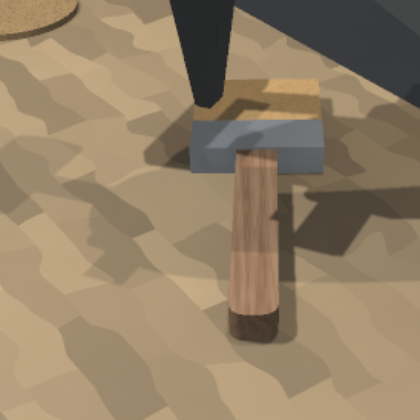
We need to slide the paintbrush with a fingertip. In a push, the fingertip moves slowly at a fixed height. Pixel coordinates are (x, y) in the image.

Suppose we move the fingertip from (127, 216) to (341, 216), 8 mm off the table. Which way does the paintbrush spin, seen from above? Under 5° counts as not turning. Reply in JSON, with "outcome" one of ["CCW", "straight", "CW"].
{"outcome": "CCW"}
